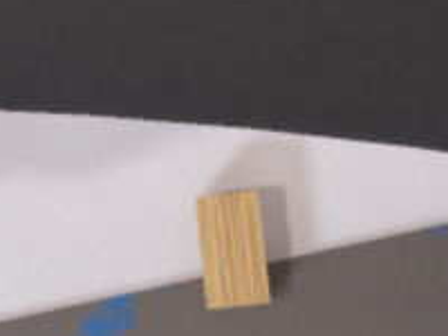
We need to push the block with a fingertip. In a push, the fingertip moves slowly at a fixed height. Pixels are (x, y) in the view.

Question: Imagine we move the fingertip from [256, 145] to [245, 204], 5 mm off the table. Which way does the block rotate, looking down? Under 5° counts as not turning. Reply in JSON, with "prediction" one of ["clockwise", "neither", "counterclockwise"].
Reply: {"prediction": "neither"}
